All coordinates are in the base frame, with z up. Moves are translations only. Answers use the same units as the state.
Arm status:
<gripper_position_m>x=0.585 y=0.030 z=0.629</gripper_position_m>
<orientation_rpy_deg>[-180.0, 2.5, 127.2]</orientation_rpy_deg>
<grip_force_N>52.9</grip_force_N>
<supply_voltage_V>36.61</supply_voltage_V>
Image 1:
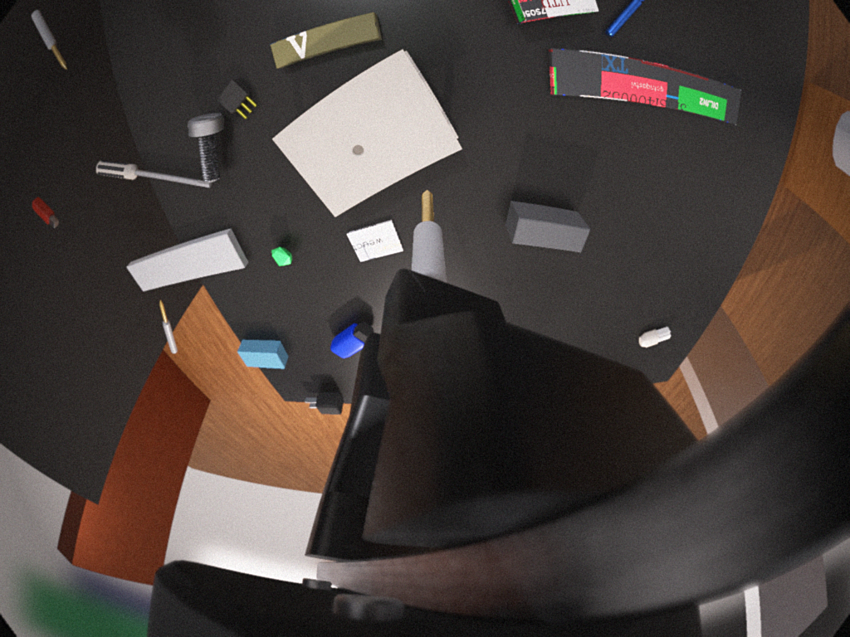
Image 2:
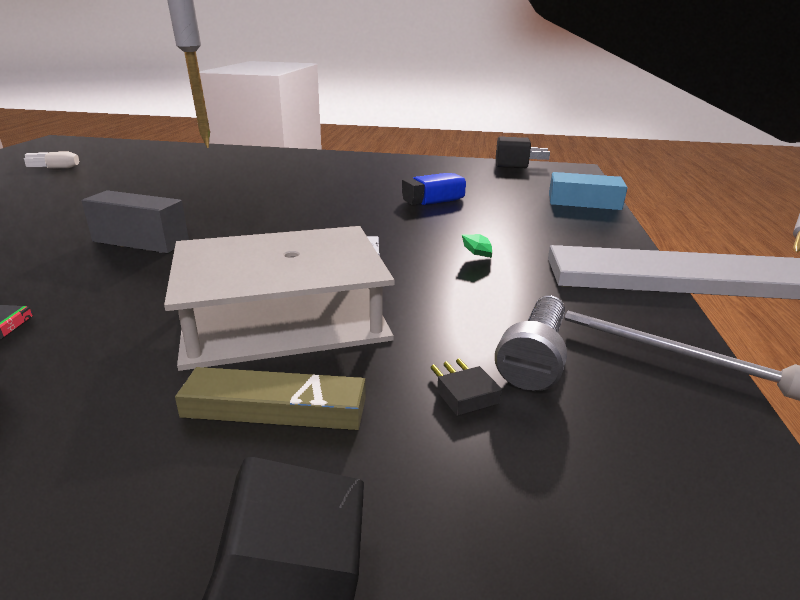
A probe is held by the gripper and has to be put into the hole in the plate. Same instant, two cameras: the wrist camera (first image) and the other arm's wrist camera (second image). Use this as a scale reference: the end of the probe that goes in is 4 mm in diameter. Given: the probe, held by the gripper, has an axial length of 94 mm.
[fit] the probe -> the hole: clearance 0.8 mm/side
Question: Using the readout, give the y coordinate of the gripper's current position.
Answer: 0.030
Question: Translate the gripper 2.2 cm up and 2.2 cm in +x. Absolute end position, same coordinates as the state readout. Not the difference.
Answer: x=0.607 y=0.030 z=0.651
